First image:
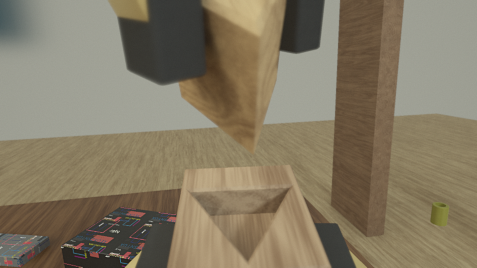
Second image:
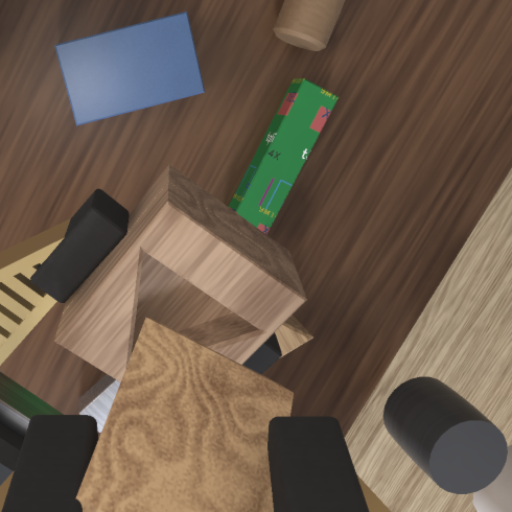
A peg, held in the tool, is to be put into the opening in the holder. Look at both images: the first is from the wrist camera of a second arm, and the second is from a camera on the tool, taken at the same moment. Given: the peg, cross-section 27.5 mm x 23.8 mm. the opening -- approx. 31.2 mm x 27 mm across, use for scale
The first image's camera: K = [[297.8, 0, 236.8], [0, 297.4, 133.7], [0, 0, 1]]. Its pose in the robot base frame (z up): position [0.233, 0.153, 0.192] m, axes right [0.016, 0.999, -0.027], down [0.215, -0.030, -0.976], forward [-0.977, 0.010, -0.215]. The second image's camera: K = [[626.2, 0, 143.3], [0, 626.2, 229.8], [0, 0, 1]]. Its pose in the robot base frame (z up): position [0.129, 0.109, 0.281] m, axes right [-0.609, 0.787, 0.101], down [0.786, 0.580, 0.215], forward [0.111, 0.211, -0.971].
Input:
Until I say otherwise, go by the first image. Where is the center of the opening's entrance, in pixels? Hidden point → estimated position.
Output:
(242, 207)

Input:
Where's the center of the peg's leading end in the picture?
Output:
(237, 111)

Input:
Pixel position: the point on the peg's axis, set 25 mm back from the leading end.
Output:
(235, 25)

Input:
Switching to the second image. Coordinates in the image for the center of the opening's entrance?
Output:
(177, 321)

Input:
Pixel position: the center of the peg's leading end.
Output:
(201, 370)

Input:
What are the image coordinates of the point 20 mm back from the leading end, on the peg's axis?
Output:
(171, 477)

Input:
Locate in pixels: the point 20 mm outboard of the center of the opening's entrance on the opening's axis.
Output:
(177, 379)

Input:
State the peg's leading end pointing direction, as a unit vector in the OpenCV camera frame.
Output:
[0.29, -0.65, 0.70]

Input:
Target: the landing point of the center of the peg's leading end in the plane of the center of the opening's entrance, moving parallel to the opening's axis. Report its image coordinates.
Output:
(197, 294)

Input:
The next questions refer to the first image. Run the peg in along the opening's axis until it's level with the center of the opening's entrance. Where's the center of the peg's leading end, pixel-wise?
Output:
(238, 189)

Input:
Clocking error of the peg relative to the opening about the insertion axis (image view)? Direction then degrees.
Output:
CCW 11 deg

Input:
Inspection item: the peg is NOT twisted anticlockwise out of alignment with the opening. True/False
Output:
False

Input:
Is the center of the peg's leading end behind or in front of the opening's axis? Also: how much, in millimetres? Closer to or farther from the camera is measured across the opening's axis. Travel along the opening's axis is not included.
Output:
behind, 7.9 mm

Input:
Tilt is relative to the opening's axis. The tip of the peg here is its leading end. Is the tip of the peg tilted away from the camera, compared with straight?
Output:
Yes

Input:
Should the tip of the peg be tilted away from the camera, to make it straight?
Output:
No

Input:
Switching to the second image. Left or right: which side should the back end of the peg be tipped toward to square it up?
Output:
Right

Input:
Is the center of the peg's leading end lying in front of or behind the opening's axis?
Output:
in front

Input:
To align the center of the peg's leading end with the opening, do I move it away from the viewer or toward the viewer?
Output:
away
